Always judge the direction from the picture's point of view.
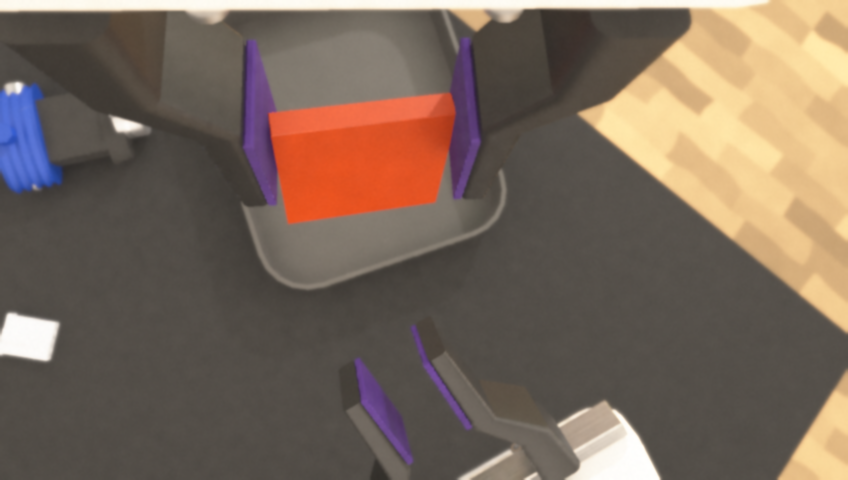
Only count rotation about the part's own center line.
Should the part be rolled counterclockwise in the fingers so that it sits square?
no

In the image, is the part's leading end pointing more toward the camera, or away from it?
away
